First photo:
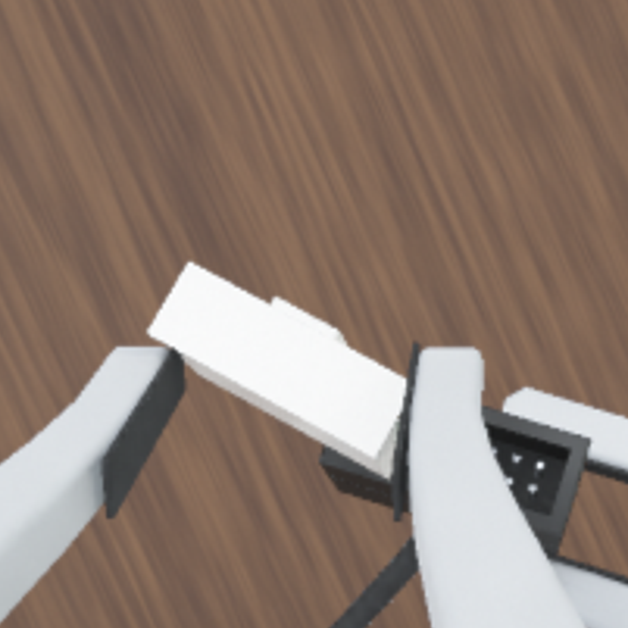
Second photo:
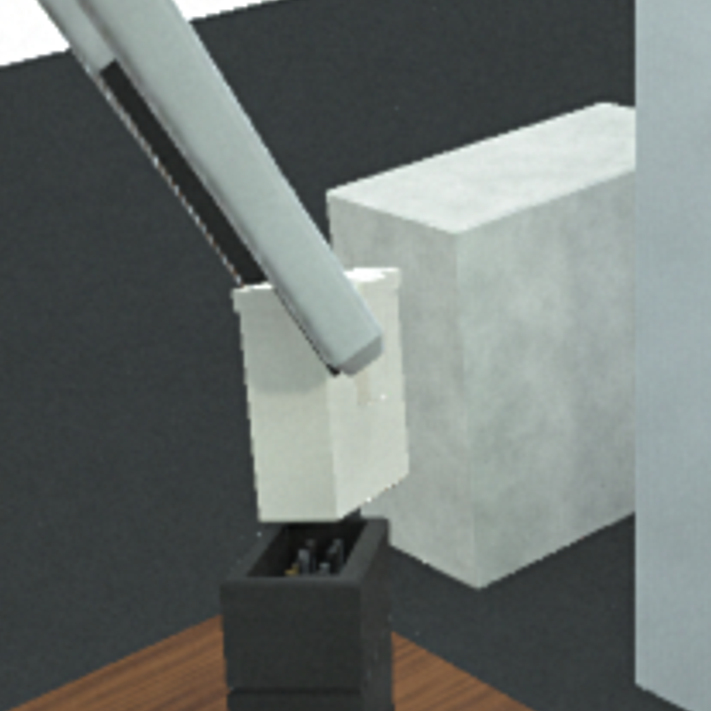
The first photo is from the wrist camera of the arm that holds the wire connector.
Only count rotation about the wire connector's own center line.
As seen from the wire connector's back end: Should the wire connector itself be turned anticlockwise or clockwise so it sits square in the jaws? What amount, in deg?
anticlockwise, 29°
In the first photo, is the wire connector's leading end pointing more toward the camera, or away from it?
away
